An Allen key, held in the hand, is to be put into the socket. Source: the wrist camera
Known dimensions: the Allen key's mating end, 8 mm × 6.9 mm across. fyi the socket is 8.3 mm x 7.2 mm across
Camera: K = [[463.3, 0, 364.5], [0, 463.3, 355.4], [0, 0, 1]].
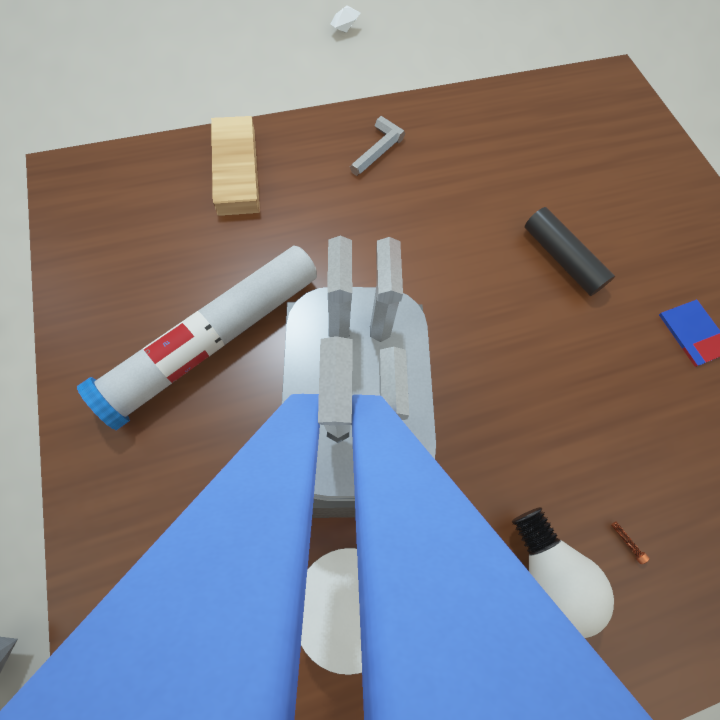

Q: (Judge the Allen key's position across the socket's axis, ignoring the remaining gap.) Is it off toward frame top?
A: No
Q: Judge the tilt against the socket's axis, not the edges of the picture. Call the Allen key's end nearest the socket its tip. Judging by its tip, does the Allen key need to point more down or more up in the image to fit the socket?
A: down
